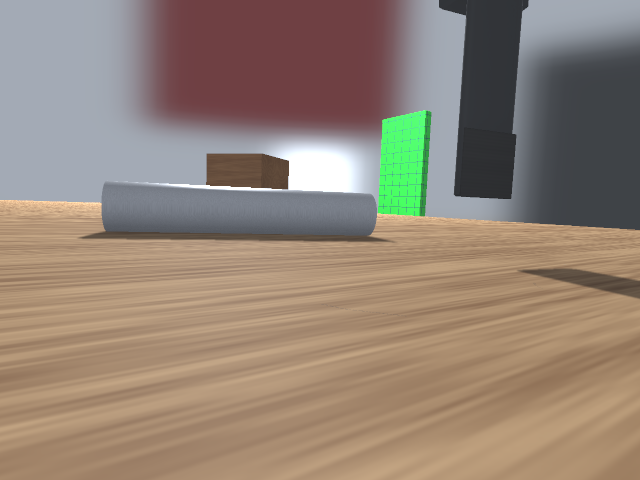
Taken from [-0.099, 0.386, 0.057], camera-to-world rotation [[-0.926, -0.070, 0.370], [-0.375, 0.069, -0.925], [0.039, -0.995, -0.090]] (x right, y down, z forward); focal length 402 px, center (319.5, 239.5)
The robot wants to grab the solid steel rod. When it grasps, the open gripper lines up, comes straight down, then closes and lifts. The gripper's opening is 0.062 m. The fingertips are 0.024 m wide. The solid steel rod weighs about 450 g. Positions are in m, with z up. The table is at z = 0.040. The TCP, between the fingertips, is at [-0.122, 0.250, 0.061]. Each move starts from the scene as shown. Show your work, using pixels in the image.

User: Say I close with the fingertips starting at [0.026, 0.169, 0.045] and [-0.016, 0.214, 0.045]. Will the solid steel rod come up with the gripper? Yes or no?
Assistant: Open fingertips: [261, 220] and [292, 227]
Their height above the table: 0.005 m
Way in: clear.
The fingers overlap it by 0.019 m from their tips.
Width at the pads: 0.024 m
Once gripped, the pads press on it head-on.
Weight: about 450 g
Center of mass: [249, 210], 0.015 m horizontally from the middle of where it's gripped
The pads can hold that.
Answer: Yes

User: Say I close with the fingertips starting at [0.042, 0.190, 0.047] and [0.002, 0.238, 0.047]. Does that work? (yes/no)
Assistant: Open fingertips: [220, 217] and [230, 223]
Their height above the table: 0.007 m
Way in: clear.
The fingers overlap it by 0.017 m from their tips.
Width at the pads: 0.023 m
Once gripped, the pads press on it head-on.
Weight: about 450 g
Center of mass: [249, 210], 0.012 m horizontally from the middle of where it's gripped
The pads can hold that.
Answer: yes

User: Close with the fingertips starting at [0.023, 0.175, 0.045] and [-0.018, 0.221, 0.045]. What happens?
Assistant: Open fingertips: [262, 221] and [288, 228]
Their height above the table: 0.005 m
Way in: clear.
The fingers overlap it by 0.019 m from their tips.
Width at the pads: 0.024 m
Once gripped, the pads press on it head-on.
Weight: about 450 g
Center of mass: [249, 210], 0.013 m horizontally from the middle of where it's gripped
The pads can hold that.
Answer: It's held firmly, and lifts cleanly.

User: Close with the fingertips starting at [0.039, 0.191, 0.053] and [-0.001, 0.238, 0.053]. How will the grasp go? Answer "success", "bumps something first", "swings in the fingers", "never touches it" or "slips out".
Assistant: Open fingertips: [224, 206] and [235, 209]
Their height above the table: 0.013 m
Way in: clear.
The fingers overlap it by 0.011 m from their tips.
Width at the pads: 0.023 m
Once gripped, the pads press on it about 5° from head-on.
Weight: about 450 g
Center of mass: [249, 210], 0.010 m horizontally from the middle of where it's gripped
The pads can hold that.
Answer: success

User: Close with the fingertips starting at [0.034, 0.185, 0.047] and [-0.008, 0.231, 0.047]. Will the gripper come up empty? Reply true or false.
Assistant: Open fingertips: [238, 216] and [258, 223]
Their height above the table: 0.007 m
Way in: clear.
The fingers overlap it by 0.016 m from their tips.
Width at the pads: 0.024 m
Once gripped, the pads press on it head-on.
Weight: about 450 g
Center of mass: [249, 210], 0.002 m horizontally from the middle of where it's gripped
The pads can hold that.
Answer: false
